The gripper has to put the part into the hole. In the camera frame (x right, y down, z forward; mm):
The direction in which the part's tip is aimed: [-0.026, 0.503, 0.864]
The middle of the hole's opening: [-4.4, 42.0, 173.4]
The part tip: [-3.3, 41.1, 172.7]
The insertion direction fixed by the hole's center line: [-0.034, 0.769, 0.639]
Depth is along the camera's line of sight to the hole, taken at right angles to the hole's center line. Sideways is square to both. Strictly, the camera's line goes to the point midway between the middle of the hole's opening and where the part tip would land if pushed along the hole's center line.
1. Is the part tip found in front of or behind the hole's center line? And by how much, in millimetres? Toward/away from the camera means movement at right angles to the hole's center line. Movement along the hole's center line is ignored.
0.1 mm behind
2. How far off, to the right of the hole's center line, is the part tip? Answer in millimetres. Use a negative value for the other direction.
1.1
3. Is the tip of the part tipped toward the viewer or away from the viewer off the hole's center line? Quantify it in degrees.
20° away
